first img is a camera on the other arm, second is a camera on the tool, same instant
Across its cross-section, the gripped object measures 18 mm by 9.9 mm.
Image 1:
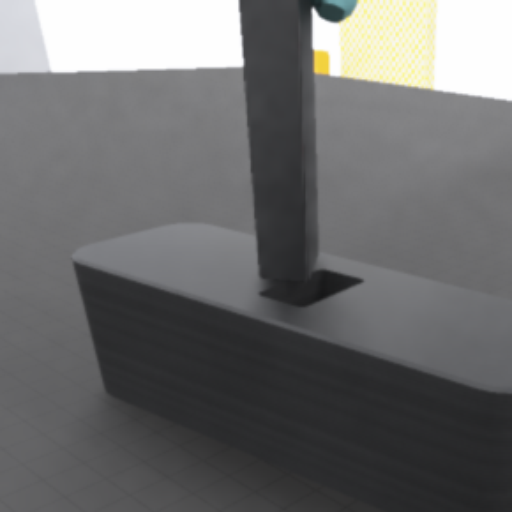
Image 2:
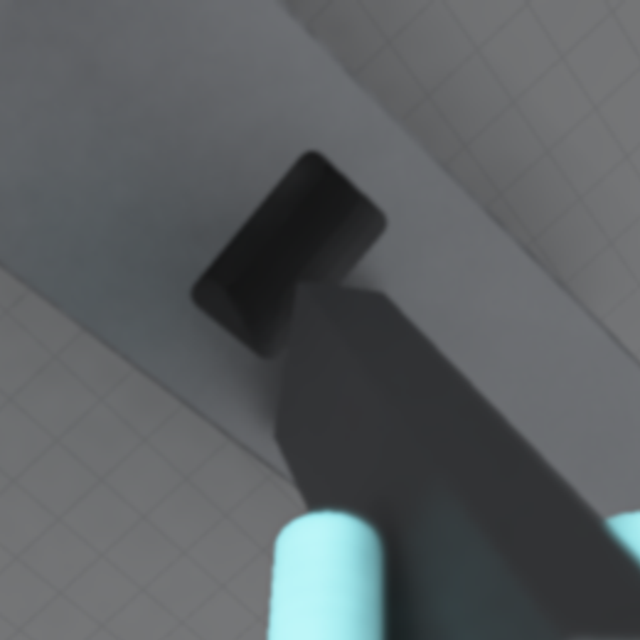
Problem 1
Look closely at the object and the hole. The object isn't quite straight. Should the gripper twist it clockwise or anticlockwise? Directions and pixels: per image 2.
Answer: clockwise

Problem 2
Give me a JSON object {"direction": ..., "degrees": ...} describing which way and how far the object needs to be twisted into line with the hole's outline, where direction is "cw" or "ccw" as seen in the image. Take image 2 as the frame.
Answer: {"direction": "cw", "degrees": 32}

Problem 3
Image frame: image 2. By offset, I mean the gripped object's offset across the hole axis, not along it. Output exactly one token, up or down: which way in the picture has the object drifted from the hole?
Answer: down

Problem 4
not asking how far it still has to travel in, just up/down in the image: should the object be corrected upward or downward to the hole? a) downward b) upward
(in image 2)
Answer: b

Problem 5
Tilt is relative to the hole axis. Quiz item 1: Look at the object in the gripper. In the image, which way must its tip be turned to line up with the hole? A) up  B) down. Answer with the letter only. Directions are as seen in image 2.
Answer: A

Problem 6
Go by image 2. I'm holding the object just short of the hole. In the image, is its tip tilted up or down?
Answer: Down

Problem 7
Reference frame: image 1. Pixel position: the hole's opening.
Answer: [313, 287]

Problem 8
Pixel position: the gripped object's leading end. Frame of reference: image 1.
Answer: [290, 265]

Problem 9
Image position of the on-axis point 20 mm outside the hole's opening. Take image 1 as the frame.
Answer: [306, 180]

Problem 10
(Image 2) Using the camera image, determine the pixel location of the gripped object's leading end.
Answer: [328, 367]

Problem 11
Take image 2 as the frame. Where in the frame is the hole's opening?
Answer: [289, 258]

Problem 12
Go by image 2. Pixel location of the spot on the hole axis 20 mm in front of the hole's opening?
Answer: [333, 314]

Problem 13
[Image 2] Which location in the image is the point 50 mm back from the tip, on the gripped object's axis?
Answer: [464, 570]

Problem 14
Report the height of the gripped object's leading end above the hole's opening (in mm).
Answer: 1 mm

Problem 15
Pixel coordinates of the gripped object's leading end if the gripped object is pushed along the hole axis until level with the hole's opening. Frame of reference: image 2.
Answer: [327, 365]

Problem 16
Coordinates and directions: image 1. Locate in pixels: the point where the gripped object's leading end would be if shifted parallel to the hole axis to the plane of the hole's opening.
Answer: [290, 268]

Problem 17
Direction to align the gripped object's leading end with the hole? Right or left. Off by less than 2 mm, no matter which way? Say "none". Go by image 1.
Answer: Right

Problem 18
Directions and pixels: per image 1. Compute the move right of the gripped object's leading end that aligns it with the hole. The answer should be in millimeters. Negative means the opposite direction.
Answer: 4

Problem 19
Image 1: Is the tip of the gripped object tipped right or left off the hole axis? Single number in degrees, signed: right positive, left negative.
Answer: -1

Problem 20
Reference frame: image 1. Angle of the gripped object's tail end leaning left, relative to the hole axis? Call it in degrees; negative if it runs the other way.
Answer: -1
